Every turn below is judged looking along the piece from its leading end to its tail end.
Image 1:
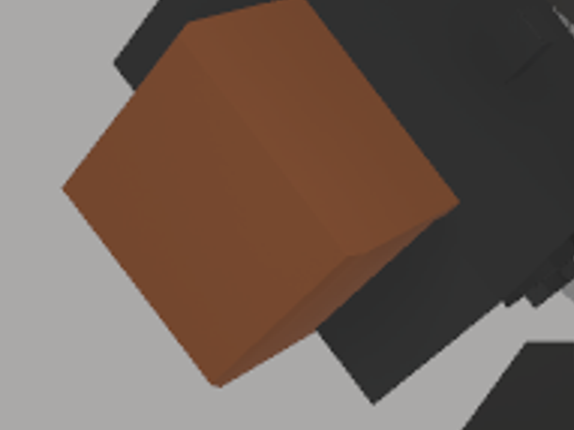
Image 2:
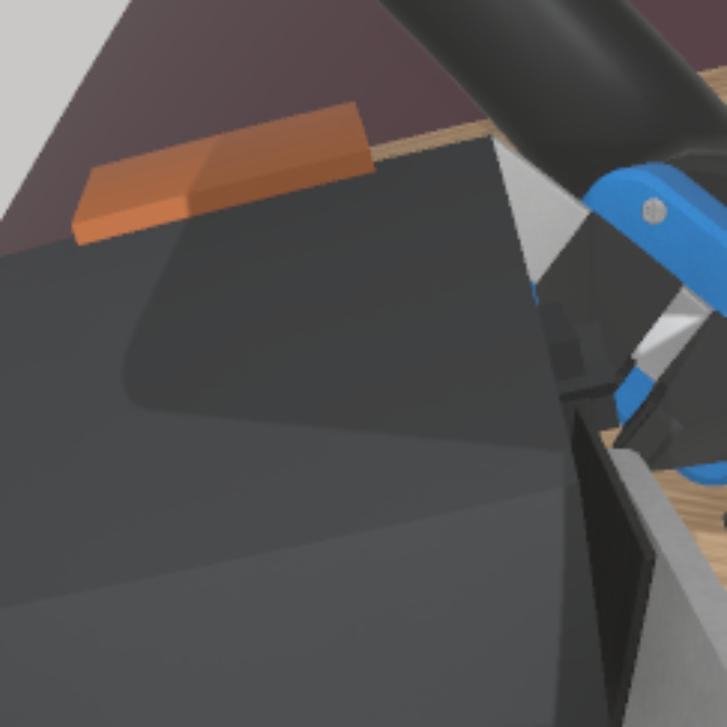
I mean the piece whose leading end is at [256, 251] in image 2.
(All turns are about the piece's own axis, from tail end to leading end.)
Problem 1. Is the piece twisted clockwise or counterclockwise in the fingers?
Clockwise

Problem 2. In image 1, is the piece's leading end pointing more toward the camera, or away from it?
Toward
